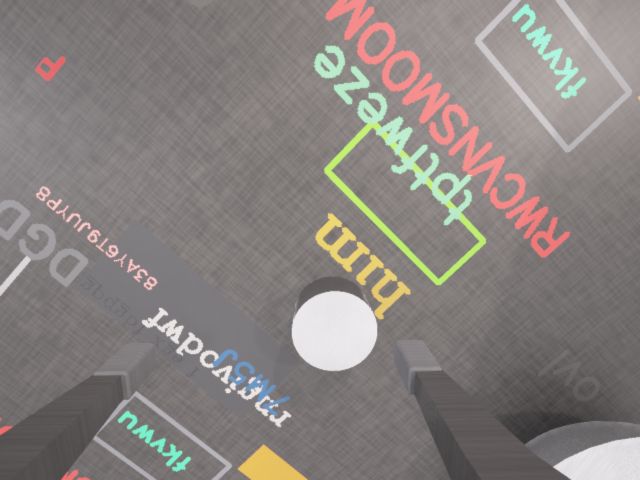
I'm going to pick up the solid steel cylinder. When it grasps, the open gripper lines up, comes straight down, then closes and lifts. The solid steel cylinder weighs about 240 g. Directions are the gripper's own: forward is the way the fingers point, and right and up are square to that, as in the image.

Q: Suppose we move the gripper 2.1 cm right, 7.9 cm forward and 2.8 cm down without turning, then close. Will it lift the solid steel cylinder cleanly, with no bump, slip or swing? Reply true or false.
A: true

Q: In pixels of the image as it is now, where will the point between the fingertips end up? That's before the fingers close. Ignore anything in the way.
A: [332, 321]

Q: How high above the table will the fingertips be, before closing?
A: 0.6 cm

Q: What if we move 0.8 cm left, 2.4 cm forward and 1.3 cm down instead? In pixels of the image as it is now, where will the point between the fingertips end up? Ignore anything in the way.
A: [261, 352]

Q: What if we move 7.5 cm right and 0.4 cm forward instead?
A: [527, 343]
